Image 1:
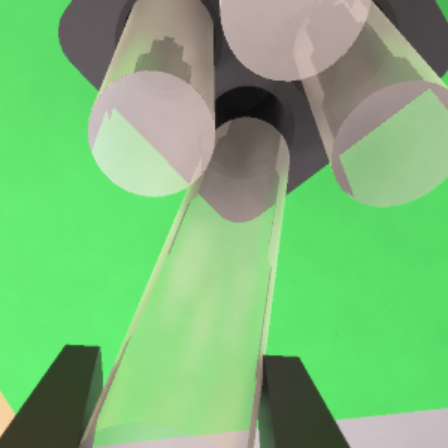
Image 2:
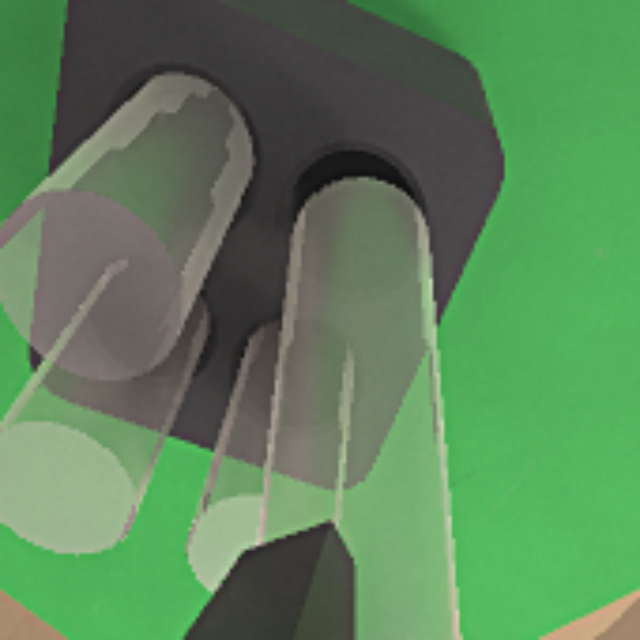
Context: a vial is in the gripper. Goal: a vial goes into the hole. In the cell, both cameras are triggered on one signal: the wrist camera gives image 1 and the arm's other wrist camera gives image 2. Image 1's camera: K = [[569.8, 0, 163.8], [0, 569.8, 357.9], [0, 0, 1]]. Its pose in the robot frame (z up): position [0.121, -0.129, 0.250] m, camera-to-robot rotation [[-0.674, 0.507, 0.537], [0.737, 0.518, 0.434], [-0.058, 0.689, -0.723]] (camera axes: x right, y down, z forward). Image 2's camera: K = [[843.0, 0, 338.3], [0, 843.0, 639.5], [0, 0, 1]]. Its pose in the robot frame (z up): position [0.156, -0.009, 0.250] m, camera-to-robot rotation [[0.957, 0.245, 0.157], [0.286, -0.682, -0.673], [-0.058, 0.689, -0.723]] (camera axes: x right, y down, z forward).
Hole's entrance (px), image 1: [244, 132]
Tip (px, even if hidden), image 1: [246, 160]
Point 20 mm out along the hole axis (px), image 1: [247, 159]
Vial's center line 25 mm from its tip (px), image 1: [236, 195]
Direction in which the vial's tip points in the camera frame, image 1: [0.21, -0.65, 0.73]
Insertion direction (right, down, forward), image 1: [0.06, -0.69, 0.72]
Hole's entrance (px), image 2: [351, 227]
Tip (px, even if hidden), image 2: [360, 246]
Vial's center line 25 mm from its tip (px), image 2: [359, 318]
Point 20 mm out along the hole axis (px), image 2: [346, 262]
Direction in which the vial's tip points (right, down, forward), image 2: [0.02, -0.79, 0.61]
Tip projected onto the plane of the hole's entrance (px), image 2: [363, 221]
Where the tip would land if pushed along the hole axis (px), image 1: [244, 141]
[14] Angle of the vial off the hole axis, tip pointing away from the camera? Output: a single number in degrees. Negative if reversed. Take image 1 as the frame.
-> 4
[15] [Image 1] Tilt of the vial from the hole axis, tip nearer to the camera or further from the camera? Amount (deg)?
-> 4° further
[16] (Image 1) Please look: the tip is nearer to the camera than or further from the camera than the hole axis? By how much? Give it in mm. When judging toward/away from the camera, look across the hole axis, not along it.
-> 2.6 mm further
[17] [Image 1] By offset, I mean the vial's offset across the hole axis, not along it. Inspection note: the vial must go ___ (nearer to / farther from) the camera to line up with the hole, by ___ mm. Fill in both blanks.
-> Nearer to, 2.6 mm
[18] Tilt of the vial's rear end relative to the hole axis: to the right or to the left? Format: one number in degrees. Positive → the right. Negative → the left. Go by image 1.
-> -8
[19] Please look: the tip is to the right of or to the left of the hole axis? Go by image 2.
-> Right
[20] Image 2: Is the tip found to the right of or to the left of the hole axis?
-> Right
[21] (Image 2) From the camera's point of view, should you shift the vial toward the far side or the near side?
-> The far side
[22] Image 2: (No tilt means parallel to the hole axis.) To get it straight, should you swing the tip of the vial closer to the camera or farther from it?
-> farther
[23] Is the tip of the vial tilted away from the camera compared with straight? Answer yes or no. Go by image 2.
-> no
